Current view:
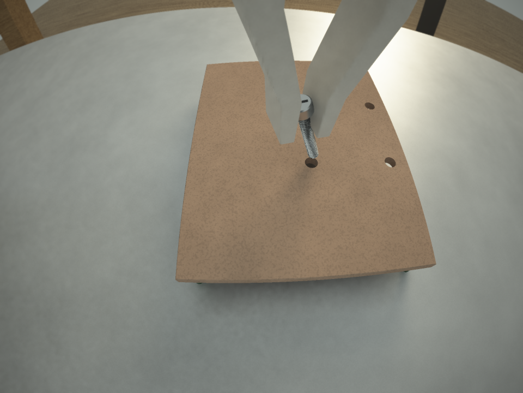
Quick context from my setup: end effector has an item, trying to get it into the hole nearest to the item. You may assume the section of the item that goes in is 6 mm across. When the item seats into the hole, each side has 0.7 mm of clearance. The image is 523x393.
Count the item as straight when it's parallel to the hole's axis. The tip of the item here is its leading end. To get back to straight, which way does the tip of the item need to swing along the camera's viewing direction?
Toward the camera
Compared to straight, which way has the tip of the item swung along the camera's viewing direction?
Away from the camera
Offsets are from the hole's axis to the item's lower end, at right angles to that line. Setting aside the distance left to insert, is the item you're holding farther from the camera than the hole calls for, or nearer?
Farther
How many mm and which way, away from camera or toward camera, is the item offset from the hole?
3 mm away from the camera.
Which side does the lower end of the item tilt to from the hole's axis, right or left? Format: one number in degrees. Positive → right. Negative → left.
15
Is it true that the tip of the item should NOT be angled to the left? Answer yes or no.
no
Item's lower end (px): (313, 154)
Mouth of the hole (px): (311, 162)
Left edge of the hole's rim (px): (305, 161)
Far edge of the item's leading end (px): (314, 150)
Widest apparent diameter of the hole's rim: 13 px
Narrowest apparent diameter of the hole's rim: 10 px
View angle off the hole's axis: 37°
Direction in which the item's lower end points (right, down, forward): [0.31, 0.42, 0.86]
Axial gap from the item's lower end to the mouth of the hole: 4 mm
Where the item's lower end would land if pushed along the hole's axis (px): (312, 158)
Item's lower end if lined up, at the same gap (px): (312, 158)
